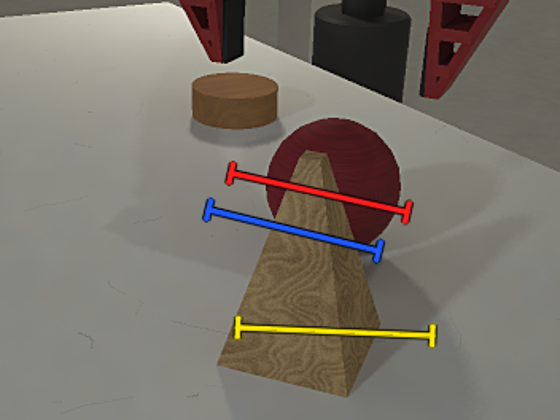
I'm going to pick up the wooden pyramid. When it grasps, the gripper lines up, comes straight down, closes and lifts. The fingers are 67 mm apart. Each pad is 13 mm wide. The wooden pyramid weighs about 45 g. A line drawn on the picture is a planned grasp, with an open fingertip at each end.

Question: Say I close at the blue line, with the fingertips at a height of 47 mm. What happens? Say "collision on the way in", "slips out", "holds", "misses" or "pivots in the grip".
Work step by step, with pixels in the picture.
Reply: Open fingertips: (208, 209) and (378, 251)
Way in: clear.
The fingers overlap it by 30 mm from their tips.
Width at the pads: 23 mm
Once gripped, the pads press on it about 15° from head-on.
Weight: about 45 g
Center of mass: (305, 294), 0 mm horizontally from the middle of where it's gripped
The pads can hold that.
Answer: holds
